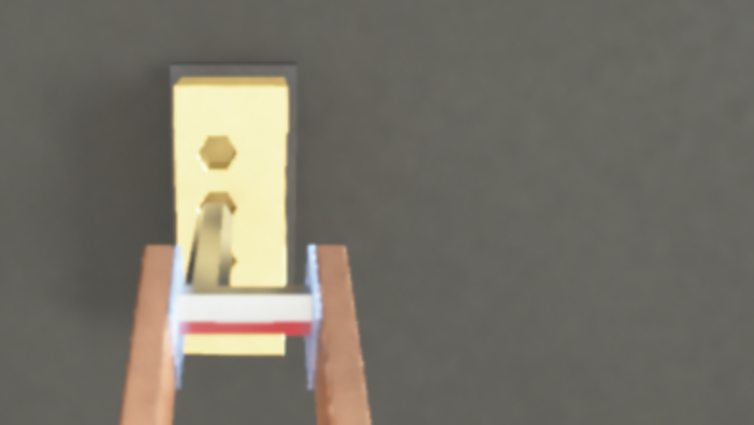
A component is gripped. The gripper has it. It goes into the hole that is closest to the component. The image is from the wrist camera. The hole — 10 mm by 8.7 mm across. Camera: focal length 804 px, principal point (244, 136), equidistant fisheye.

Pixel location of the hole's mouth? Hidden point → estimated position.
(217, 209)

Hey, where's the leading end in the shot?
(214, 217)

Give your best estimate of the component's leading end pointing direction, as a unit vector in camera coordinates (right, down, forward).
[0.00, -0.21, 0.98]

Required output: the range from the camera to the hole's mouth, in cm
21.0 cm

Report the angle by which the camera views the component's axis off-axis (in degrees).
18°

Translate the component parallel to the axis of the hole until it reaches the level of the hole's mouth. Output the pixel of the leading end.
(217, 206)

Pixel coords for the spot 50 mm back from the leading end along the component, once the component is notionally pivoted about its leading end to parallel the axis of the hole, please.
(200, 290)

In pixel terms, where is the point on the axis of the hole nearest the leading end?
(215, 220)

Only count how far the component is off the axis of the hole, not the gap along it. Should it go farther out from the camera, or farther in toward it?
Farther out from the camera, 0.8 mm.

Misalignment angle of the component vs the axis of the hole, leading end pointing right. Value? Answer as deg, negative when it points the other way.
-1

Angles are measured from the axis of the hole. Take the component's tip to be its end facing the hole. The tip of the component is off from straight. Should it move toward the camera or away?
away

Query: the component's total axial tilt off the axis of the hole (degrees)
2°
